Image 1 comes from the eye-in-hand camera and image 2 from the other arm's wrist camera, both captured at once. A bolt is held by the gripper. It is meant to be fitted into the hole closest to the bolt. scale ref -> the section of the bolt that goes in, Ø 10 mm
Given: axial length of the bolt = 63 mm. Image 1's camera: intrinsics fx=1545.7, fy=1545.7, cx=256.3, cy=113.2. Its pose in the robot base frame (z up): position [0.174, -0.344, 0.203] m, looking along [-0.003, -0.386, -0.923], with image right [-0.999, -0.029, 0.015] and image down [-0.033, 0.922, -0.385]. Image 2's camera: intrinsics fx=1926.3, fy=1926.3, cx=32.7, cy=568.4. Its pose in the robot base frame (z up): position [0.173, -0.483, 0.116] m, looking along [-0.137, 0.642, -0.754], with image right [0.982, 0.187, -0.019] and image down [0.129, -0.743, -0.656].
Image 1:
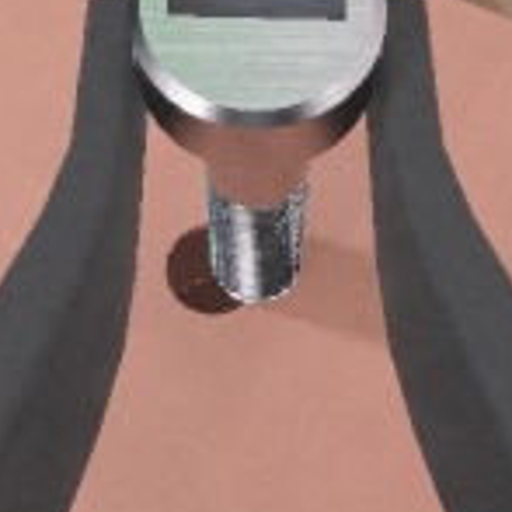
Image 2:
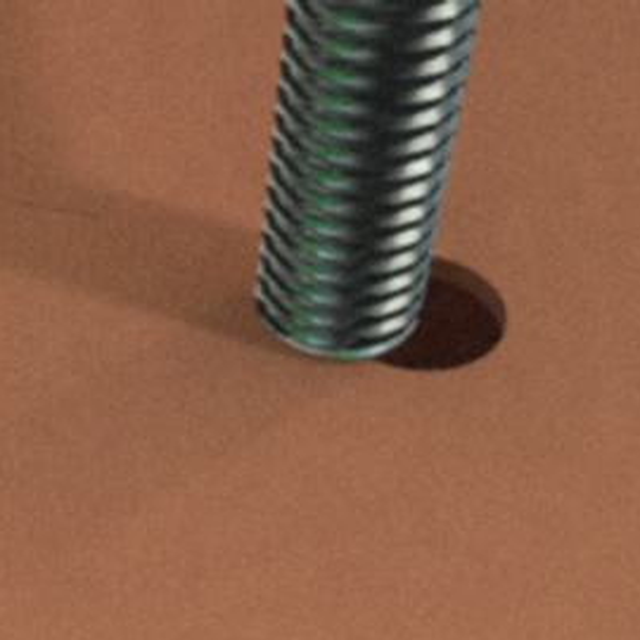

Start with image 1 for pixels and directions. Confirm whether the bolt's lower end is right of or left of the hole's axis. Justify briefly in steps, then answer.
Tip at (256, 261), hole at (213, 268)
Gap along the axis ≈ 0.2 mm
Pushed straight in, it lands at (256, 262)
Its miss has a component of 43.4 px right
Scale that way ≈ 9.07 px/mm
Offset = 43.4 / 9.07 = 4.8 mm
Answer: right
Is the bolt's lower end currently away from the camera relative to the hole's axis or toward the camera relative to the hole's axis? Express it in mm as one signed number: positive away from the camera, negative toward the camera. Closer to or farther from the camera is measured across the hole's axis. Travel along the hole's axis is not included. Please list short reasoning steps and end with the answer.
Image 1: tip at (256, 261), hole at (213, 268)
Image 2: tip at (336, 308), hole at (417, 310)
Let g be the gap along the axis, d the offset away from image 1's camera, and s the offset to the right in image 1
s ≈ 4.8 mm
In image 1 it looks 0.6 mm out along the axis: 0.29 g + 0.96 d - 0.05 s = 0.6
In image 2 it looks -0.6 mm out along the axis: 0.76 g - 0.65 d - 0.05 s = -0.6
Solving: g = 0.2 mm, d = 0.8 mm
Answer: +0.8
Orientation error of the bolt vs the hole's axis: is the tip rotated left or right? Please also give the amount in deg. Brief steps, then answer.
Tip at (256, 261)
50 mm back along its center line: (256, 77)
If it were straight, that would be at (266, 77)
The difference has a component of 9.4 px left
At about 12.43 px/mm, that's 9.4 / 12.43 = 0.8 mm
Its top leans asin(0.8 / 50) = 1° that way, so its tip points right
Answer: right, 1°
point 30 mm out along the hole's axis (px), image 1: (209, 173)
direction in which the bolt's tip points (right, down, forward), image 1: [0.00, 0.39, 0.92]
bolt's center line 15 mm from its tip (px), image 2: (368, 96)
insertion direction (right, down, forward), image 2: [0.02, 0.66, 0.75]
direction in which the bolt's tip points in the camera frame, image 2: [0.00, 0.65, 0.76]
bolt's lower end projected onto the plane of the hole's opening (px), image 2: (335, 311)
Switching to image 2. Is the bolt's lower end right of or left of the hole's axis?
left
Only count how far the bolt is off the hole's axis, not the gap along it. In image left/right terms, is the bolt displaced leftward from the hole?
Yes
